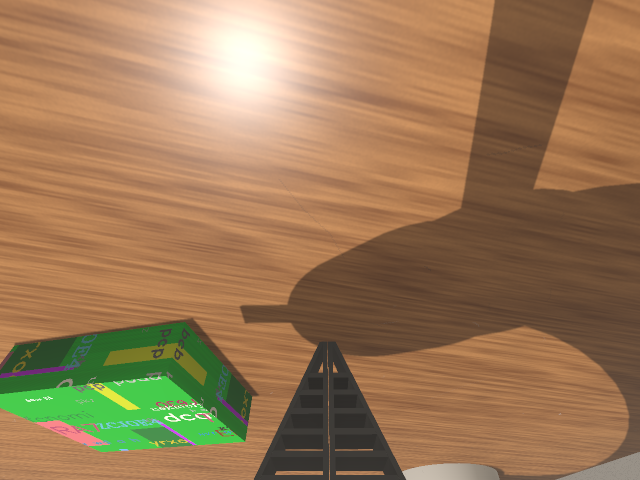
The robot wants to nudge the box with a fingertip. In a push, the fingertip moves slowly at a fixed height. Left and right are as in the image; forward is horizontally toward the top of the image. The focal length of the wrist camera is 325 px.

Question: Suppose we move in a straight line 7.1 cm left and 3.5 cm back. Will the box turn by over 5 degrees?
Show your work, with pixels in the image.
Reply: The push goes from (327, 349) to (169, 389).
In the image, it goes mostly left.
The center of mass is at (137, 396).
The push's line passes through the center of mass.
Pushing left, through the center of mass, slides it with almost no turn.
Answer: No
